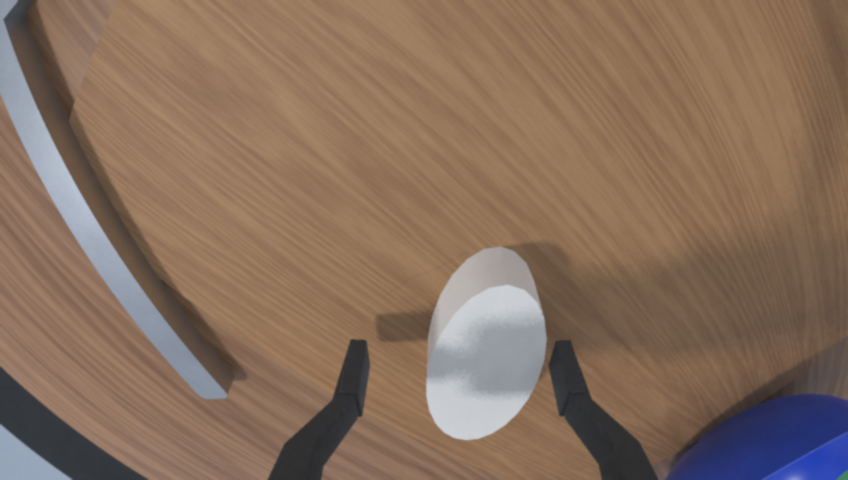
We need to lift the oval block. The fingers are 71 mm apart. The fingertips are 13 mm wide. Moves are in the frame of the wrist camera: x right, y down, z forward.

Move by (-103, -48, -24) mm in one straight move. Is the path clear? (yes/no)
no
